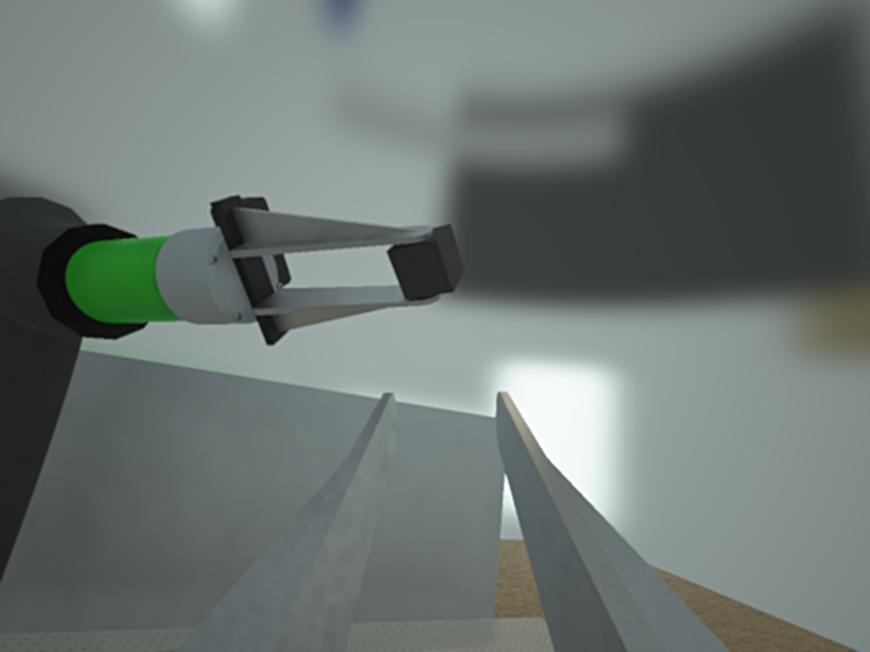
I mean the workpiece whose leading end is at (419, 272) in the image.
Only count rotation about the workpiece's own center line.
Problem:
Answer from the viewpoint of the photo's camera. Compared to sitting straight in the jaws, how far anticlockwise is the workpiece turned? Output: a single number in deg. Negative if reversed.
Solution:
10

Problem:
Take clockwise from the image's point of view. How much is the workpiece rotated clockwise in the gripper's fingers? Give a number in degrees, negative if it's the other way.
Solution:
-10

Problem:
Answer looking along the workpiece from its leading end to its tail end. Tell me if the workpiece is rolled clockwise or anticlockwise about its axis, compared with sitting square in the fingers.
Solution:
Anticlockwise
